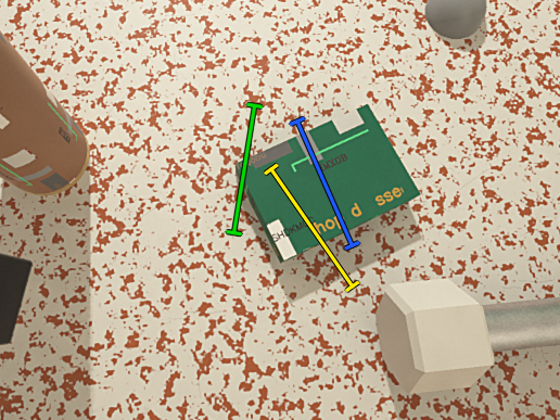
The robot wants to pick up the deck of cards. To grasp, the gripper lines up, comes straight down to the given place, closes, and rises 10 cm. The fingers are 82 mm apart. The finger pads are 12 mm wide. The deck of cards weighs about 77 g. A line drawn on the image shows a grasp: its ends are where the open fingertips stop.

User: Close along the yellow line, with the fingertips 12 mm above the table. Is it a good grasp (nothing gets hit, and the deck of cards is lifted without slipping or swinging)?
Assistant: No.
